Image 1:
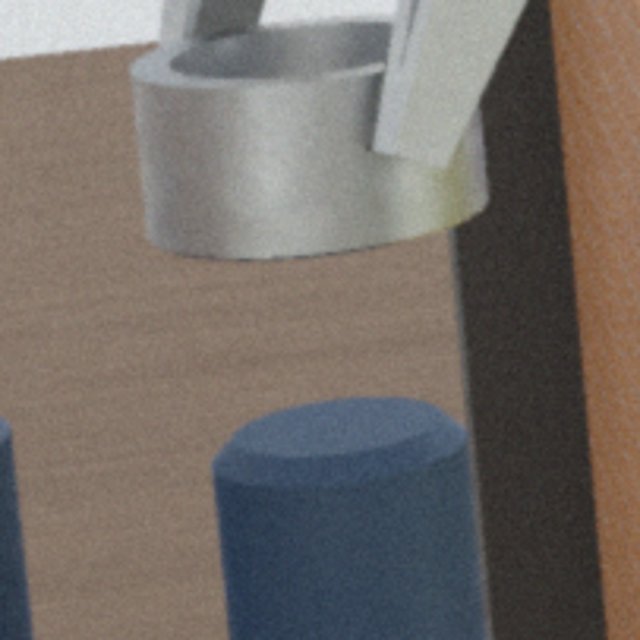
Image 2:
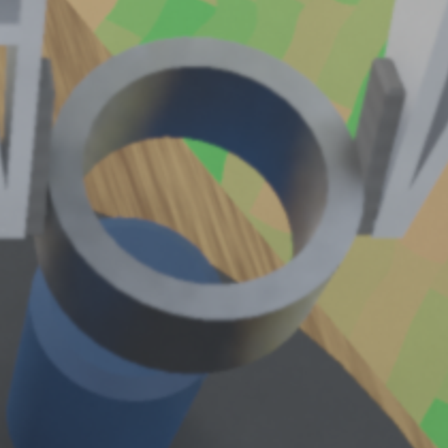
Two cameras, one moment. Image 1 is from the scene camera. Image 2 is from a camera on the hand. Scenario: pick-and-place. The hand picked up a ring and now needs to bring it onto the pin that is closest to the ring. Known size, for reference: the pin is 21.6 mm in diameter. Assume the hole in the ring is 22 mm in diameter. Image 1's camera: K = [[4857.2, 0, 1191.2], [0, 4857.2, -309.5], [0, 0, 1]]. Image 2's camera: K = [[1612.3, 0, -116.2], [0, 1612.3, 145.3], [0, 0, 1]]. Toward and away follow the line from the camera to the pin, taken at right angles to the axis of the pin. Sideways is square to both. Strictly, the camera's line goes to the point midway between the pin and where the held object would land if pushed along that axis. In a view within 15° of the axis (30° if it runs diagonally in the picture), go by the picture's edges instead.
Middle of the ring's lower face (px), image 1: [319, 218]
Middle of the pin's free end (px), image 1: [337, 426]
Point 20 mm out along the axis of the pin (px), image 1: [315, 196]
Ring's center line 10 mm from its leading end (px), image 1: [307, 101]
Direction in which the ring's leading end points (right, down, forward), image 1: [0.07, 0.99, 0.13]
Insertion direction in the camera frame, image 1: [0.07, 0.99, 0.13]
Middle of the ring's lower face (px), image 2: [178, 237]
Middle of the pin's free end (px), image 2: [131, 299]
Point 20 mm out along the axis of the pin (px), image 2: [159, 221]
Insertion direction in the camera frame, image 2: [0.00, 0.46, 0.89]
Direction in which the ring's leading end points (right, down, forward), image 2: [0.00, 0.46, 0.89]
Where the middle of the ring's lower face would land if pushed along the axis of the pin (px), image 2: [150, 308]
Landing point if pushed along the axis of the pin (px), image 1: [340, 433]
